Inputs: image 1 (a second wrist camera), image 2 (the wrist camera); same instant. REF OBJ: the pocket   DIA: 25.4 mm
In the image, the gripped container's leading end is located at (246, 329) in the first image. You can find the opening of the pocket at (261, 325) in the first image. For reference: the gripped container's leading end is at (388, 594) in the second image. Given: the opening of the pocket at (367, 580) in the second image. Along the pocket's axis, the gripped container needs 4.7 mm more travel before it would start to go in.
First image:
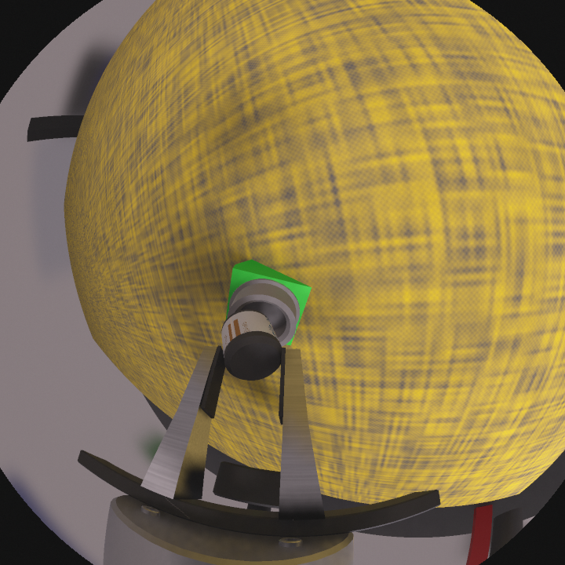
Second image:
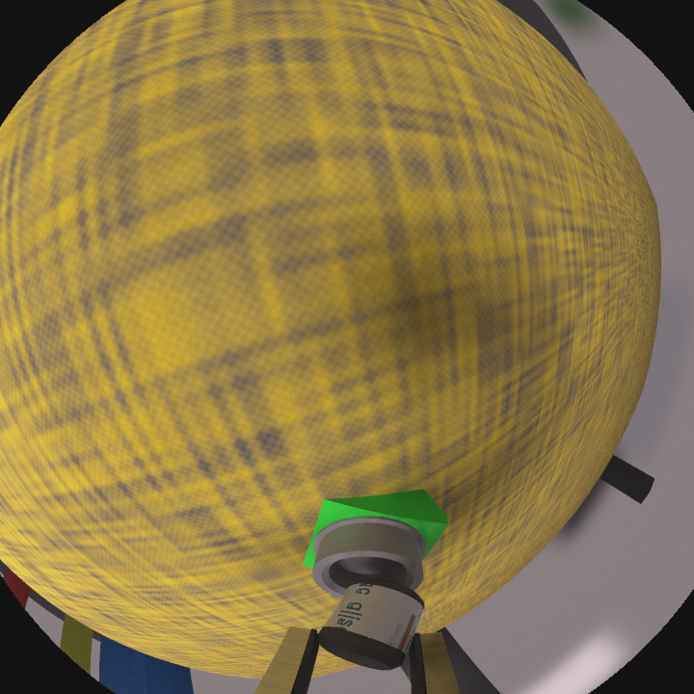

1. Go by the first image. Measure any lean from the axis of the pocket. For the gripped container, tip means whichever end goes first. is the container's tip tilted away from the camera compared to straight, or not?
yes
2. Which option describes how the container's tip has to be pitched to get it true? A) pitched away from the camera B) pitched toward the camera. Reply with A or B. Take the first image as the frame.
B
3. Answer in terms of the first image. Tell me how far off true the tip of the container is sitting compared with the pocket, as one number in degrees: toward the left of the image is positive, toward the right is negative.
18°
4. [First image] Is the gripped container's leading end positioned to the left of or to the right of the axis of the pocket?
Left
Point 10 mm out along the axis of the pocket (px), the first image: (258, 338)
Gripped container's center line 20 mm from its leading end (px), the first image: (253, 355)
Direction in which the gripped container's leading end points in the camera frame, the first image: [-0.30, -0.37, 0.88]
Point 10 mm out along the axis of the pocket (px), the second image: (365, 605)
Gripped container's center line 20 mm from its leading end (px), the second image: (362, 645)
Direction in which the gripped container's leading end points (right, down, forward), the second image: [0.42, -0.19, 0.89]
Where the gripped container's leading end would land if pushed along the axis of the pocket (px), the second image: (388, 582)
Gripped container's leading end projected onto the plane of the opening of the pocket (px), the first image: (247, 323)
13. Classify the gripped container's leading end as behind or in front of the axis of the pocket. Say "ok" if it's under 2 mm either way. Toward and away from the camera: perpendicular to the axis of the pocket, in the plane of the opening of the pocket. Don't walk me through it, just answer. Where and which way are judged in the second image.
ok
